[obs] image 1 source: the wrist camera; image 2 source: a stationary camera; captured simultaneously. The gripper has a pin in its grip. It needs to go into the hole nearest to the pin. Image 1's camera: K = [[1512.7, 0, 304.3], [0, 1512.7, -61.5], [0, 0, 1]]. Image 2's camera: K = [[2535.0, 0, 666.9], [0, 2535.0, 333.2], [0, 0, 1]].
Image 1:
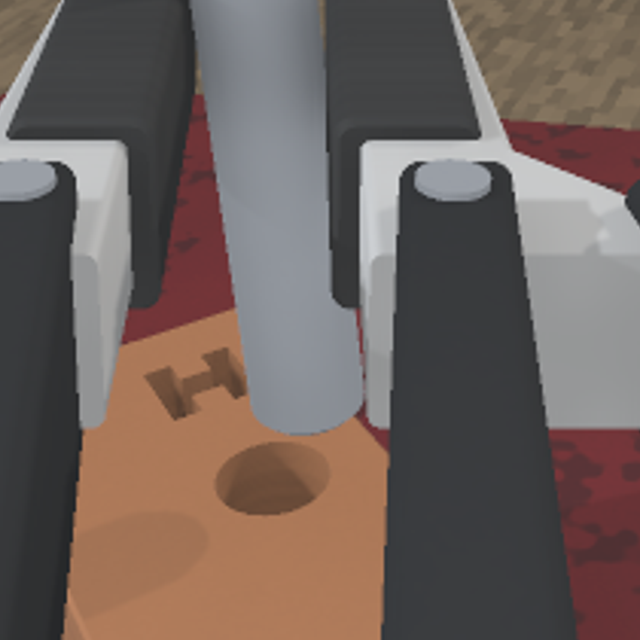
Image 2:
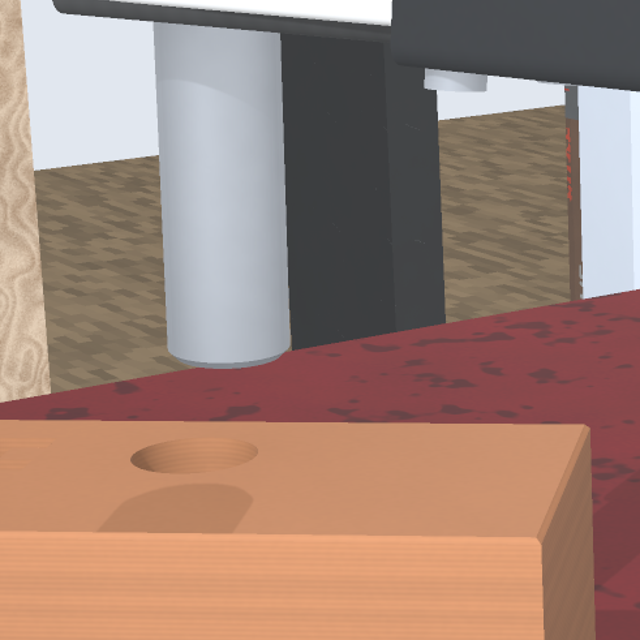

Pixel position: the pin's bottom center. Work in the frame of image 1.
(308, 404)

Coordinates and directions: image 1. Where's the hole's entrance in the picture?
(272, 477)

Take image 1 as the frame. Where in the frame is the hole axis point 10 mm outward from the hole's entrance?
(261, 391)

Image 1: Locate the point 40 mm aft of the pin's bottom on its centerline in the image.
(257, 29)

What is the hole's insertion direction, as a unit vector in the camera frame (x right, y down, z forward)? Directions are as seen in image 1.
[0.10, 0.95, 0.29]

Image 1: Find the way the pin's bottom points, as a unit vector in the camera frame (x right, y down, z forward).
[0.11, 0.94, 0.32]

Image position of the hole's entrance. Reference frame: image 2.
(194, 455)

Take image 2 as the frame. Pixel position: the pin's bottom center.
(229, 354)

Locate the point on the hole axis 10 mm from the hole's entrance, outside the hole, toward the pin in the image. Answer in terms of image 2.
(188, 351)

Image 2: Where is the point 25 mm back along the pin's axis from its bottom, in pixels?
(219, 90)

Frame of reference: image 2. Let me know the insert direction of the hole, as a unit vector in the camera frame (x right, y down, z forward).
[0.02, 0.97, 0.24]

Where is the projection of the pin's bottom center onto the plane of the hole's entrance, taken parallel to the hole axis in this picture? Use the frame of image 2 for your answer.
(234, 444)

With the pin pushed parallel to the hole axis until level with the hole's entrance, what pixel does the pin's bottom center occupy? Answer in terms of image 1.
(317, 480)

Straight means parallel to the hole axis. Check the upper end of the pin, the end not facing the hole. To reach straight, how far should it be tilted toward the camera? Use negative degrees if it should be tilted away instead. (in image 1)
-2°

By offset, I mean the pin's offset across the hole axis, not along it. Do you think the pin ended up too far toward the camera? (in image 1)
Yes

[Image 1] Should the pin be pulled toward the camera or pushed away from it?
pushed

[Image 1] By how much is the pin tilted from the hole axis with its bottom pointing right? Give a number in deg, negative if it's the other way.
1

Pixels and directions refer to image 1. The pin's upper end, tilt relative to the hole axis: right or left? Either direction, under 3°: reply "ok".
ok

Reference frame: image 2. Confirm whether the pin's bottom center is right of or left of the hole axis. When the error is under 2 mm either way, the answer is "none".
right

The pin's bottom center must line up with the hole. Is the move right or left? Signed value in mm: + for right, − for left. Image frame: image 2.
-3.8
